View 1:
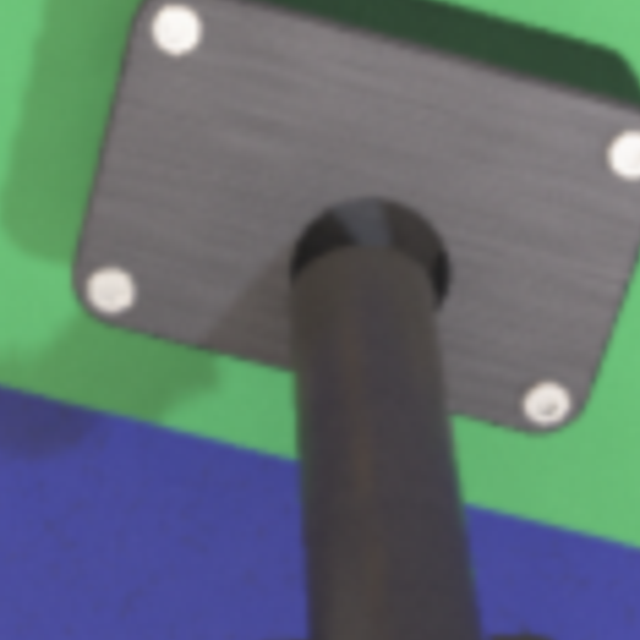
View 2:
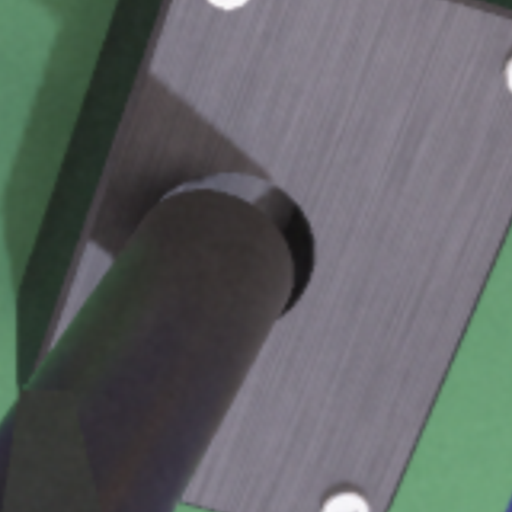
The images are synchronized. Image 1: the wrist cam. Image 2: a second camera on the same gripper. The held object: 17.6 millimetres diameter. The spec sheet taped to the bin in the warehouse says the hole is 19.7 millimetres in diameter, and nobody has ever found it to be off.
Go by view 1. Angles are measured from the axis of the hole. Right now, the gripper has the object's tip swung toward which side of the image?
Left
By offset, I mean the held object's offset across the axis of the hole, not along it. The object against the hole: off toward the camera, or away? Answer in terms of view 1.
away
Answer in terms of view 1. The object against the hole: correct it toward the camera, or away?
toward the camera
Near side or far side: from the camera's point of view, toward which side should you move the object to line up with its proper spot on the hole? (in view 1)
Near side
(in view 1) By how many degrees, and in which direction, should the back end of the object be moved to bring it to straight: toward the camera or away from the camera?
21.4°, toward the camera
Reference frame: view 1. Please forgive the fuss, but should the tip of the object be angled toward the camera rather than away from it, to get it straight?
No
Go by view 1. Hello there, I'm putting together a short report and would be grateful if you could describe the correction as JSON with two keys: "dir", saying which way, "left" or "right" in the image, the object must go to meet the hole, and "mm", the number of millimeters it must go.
{"dir": "right", "mm": 1.1}
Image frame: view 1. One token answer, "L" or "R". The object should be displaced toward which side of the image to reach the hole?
R
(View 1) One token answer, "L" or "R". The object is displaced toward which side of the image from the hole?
L
